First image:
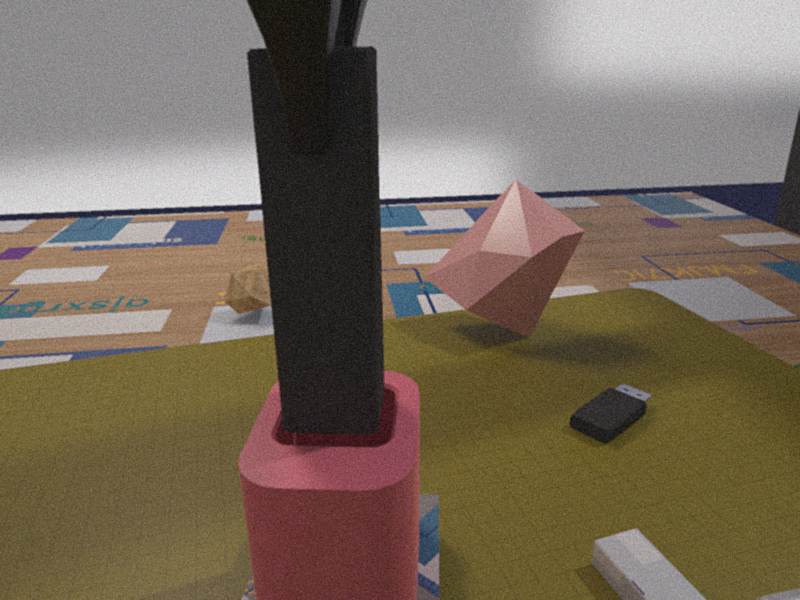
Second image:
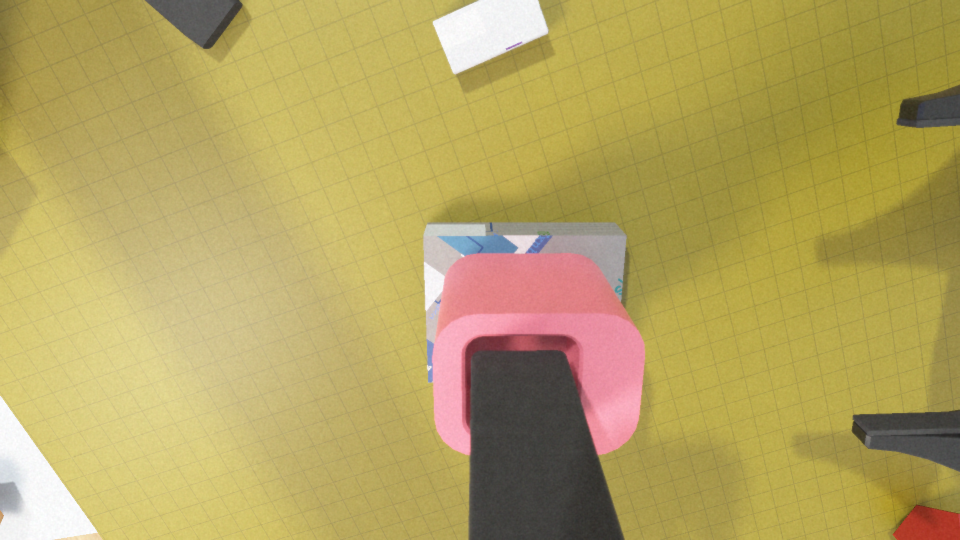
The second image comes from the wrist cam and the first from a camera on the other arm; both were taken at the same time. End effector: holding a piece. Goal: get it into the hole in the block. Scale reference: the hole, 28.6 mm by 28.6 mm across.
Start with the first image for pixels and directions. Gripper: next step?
It's lined up and straight, so slide it straight in.
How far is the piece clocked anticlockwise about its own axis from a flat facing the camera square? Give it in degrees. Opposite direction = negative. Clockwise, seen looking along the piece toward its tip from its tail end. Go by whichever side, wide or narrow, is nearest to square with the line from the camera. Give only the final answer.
-10
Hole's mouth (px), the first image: [338, 411]
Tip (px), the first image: [336, 409]
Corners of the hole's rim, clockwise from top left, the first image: [295, 382], [397, 384], [389, 445], [270, 442]
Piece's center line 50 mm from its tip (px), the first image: [325, 222]
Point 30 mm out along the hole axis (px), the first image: [332, 304]
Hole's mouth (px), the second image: [521, 388]
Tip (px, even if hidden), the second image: [518, 391]
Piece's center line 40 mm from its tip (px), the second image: [532, 501]
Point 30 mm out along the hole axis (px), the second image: [532, 464]
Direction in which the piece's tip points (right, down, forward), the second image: [-0.01, -0.32, 0.95]
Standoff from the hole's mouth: 0.2 mm
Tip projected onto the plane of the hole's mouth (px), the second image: [518, 390]
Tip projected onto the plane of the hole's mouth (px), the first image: [336, 409]
